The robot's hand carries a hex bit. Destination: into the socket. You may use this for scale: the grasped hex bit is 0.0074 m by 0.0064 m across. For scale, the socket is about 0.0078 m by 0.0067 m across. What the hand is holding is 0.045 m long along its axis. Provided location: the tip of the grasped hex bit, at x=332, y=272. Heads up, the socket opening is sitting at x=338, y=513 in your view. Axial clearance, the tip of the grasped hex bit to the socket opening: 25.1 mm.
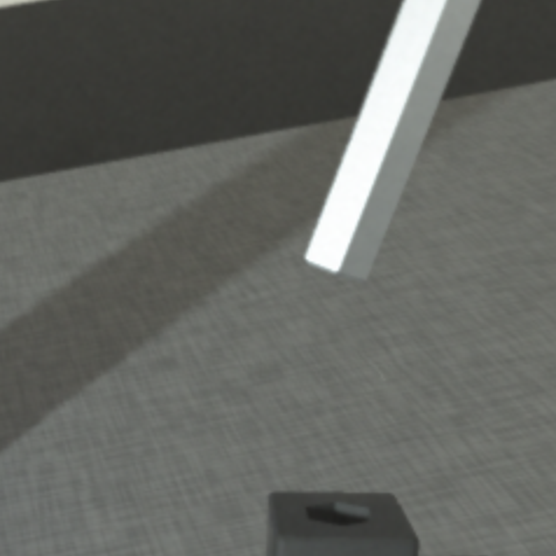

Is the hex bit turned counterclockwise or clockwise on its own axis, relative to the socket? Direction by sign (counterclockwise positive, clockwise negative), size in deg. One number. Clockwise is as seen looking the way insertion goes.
-3
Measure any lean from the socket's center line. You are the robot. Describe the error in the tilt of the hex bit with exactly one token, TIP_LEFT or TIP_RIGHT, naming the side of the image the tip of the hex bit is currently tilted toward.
TIP_LEFT
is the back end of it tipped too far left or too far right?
right
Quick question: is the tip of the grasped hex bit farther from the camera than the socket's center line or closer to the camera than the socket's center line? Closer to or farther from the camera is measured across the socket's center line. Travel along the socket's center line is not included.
Farther
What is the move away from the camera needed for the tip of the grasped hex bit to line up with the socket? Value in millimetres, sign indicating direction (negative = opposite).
-4
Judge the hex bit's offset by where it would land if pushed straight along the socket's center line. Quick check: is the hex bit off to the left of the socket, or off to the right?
It's off to the left.
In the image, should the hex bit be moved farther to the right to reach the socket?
Yes
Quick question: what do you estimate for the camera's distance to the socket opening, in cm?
11.9 cm
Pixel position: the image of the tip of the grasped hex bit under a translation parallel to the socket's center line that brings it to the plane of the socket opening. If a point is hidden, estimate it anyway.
x=322, y=501
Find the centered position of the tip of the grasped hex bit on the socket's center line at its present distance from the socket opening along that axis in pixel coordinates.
x=350, y=276
